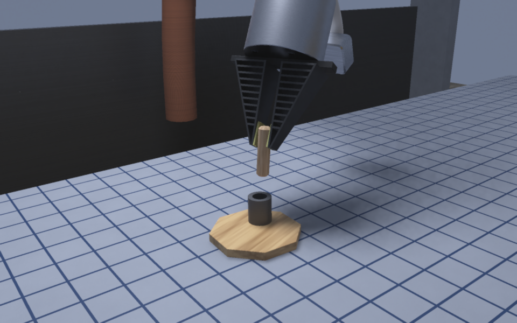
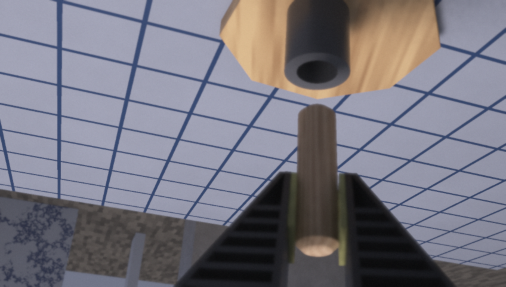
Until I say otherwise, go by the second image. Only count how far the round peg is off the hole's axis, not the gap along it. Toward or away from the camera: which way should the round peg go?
Away from the camera
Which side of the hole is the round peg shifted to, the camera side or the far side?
The camera side, 5.5 mm.
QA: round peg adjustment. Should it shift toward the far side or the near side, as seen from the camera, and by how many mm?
Far side, 5.5 mm
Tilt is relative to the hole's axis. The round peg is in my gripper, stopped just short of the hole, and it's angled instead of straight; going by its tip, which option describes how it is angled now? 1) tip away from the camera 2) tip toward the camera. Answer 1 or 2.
1
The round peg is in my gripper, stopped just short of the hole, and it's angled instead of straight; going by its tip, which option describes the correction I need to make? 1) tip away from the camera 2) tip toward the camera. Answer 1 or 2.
2
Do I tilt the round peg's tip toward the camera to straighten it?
Yes.
